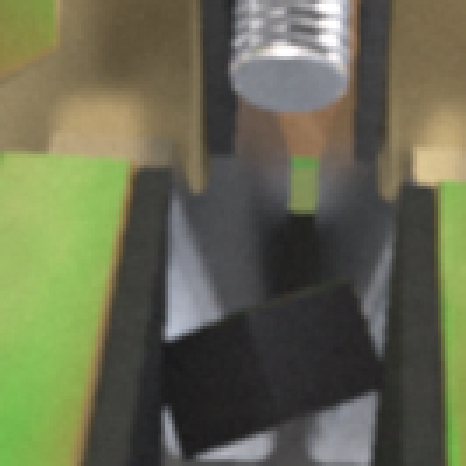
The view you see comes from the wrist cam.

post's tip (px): (289, 83)
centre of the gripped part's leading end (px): (254, 313)
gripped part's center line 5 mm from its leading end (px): (289, 421)
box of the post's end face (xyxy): [231, 52, 347, 114]
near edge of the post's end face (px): (291, 51)
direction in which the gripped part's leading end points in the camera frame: [-0.33, -0.90, 0.29]
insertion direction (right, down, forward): [0.03, -0.76, 0.64]
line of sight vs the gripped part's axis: 86°
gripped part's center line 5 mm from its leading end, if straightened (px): (247, 418)
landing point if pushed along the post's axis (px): (268, 91)

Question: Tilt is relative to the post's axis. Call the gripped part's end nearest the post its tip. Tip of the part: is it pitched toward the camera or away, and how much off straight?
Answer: Toward, 21°

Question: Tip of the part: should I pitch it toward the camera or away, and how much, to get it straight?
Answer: Away, 21°

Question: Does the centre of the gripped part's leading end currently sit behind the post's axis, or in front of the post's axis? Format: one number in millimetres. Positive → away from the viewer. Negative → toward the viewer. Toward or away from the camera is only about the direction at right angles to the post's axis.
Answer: 1

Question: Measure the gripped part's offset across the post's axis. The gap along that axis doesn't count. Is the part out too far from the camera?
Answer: Yes

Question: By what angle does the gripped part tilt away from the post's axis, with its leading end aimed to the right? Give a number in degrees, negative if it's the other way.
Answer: -22

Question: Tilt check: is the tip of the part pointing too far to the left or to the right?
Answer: left
